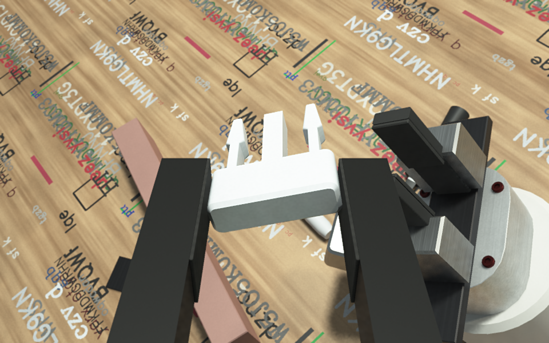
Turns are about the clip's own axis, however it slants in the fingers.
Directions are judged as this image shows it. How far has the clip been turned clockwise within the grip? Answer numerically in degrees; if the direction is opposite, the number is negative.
-14
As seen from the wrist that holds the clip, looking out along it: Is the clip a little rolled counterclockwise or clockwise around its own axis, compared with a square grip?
counterclockwise
